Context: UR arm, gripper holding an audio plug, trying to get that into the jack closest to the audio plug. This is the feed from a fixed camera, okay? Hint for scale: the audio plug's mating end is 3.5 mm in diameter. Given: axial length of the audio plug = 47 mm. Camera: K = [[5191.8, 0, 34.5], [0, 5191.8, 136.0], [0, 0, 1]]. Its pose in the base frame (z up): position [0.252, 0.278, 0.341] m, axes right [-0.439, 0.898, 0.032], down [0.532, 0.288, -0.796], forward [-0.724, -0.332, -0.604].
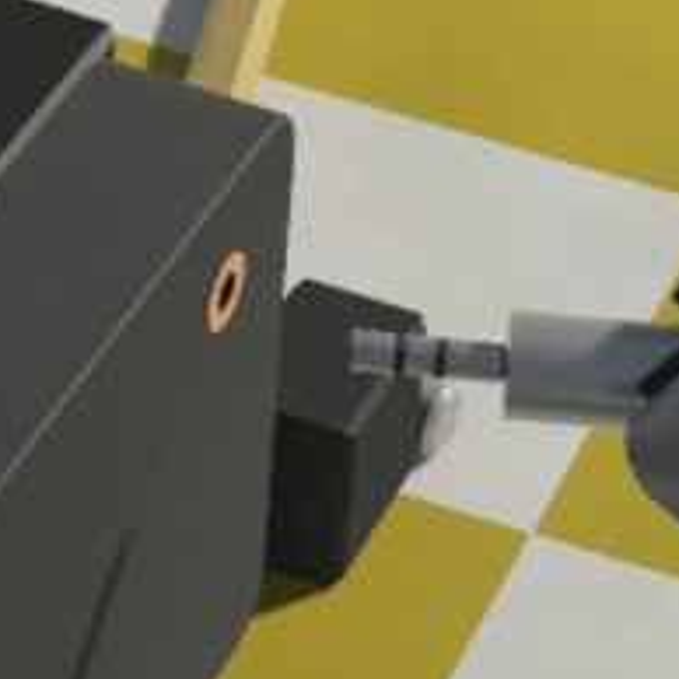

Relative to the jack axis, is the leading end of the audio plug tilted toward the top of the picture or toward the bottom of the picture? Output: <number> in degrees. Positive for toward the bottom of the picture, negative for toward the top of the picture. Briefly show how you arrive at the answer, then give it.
Leading end at [345, 349]
20 mm back along its center line: [576, 370]
If it were straight, that would be at [560, 419]
The difference has a component of 51.9 px toward the top of the picture
At about 11.64 px/mm, that's 51.9 / 11.64 = 4.5 mm
Its rear end leans asin(4.5 / 20) = 13° that way, so its leading end points toward the bottom of the picture
So: 13
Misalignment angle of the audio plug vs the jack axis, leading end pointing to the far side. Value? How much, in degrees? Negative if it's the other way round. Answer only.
-16
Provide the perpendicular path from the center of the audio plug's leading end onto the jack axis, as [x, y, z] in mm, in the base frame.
[-1.6, 0.0, 0.6]
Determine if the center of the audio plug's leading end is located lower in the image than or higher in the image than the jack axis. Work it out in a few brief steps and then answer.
Leading end at [345, 349], jack at [226, 291]
Gap along the axis ≈ 12.1 mm
Pushed straight in, it lands at [218, 307]
Its miss has a component of 17.3 px toward the bottom of the picture
Scale that way ≈ 11.43 px/mm
Offset = 17.3 / 11.43 = 1.5 mm
So: lower
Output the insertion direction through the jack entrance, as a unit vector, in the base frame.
[0.00, -1.00, 0.00]
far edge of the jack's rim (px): [232, 293]
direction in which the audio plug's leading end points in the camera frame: [-0.99, -0.09, 0.05]
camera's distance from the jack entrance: 45.5 cm
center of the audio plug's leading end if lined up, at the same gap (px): [353, 333]
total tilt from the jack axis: 21°
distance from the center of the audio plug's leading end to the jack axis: 1.7 mm
